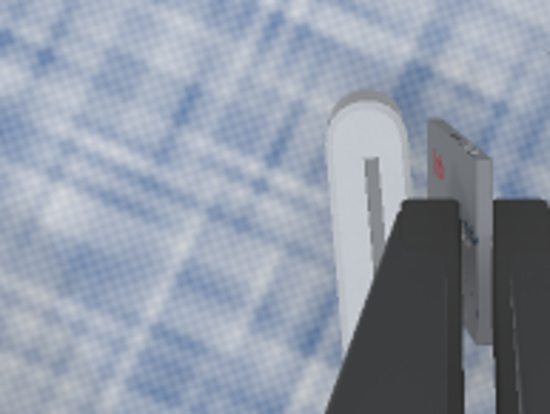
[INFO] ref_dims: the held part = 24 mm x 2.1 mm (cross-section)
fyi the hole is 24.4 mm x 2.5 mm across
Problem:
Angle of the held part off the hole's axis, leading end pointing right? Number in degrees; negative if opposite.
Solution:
-7.5
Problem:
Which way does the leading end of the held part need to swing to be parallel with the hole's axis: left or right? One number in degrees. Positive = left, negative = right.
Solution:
-7.5
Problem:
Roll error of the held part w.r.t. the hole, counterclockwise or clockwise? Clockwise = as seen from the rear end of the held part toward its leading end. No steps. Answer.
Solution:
Clockwise
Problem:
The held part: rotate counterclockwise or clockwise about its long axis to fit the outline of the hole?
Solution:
Counterclockwise
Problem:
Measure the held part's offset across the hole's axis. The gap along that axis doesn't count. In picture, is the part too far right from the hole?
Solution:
Yes
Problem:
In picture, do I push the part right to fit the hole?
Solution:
No
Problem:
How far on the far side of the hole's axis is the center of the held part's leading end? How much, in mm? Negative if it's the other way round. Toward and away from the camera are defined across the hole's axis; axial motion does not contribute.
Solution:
-7.6
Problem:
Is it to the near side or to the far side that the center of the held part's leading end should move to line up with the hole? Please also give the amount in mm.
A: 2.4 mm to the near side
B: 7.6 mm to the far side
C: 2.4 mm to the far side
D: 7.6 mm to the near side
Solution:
B
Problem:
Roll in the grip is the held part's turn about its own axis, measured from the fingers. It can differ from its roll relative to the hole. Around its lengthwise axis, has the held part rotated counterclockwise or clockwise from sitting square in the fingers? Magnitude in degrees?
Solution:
0.1° counterclockwise
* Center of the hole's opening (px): (377, 228)
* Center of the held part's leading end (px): (434, 192)
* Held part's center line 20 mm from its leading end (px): (463, 226)
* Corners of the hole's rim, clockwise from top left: (363, 158), (378, 157), (390, 297), (375, 298)
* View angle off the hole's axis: 16.8°
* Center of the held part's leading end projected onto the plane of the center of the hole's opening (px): (428, 174)
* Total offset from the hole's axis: 12.8 mm
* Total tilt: 7.5°
